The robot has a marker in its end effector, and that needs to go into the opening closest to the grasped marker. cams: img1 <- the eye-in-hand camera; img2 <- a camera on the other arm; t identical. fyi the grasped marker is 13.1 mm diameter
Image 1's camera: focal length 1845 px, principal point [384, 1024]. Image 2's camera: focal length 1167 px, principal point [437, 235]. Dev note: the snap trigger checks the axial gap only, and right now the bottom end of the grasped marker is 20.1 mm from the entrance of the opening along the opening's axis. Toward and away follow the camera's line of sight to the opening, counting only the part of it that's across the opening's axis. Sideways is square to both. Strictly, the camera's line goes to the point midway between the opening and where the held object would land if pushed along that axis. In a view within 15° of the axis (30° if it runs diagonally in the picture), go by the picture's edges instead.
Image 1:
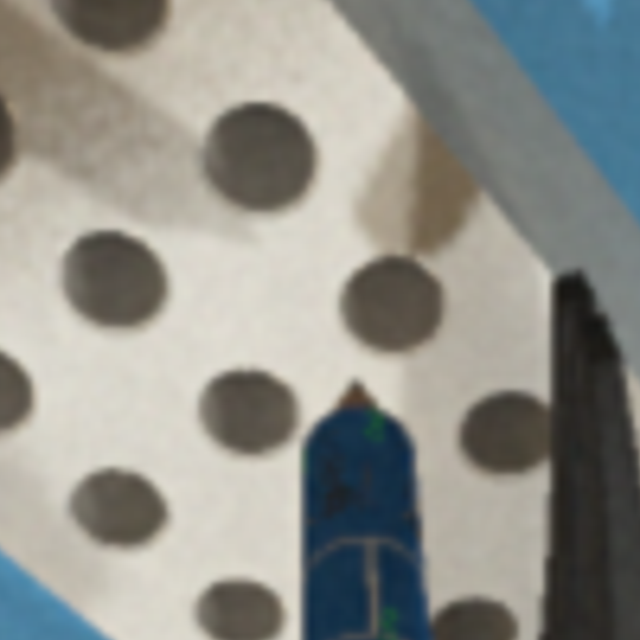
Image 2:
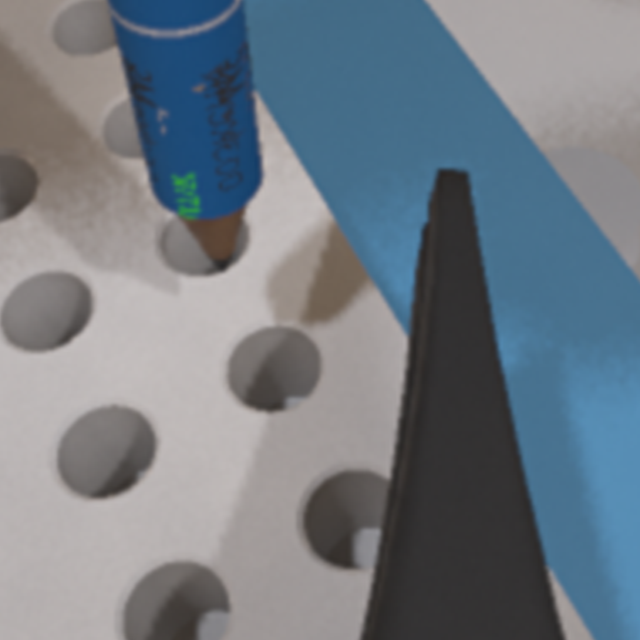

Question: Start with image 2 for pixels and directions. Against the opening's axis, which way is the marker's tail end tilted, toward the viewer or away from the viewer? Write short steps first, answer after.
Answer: Leading end at [223, 269]
30 mm back along its center line: [193, 97]
If it were straight, that would be at [173, 122]
The difference has a component of 20.0 px away from the viewer
At about 7.15 px/mm, that's 20.0 / 7.15 = 2.8 mm
Its tail end leans asin(2.8 / 30) = 5° that way, so its leading end points toward the viewer
So: Away
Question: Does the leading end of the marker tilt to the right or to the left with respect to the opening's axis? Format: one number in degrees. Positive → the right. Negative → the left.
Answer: -5
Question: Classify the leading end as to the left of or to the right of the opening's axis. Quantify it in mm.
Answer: 2.3 mm left
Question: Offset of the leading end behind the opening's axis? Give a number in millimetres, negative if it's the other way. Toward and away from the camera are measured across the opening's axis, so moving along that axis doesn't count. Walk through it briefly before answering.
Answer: Image 2: leading end at [223, 269], opening at [273, 365]
Image 1: leading end at [355, 384], opening at [392, 308]
Let g be the gap along the axis, d the offset away from image 2's camera, and s the offset to the right in image 2
s ≈ -2.3 mm
In image 2 it looks 13.7 mm out along the axis: 0.47 g + 0.88 d + 0.01 s = 13.7
In image 1 it looks 8.4 mm out along the axis: 0.54 g - 0.72 d - 0.43 s = 8.4
Solving: g = 20.2 mm, d = 4.8 mm
So: +4.8
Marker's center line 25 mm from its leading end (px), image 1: [359, 494]
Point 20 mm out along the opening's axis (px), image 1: [392, 404]
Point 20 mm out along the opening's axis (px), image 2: [251, 293]
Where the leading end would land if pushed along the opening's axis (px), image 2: [248, 342]
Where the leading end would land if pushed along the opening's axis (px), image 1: [357, 287]
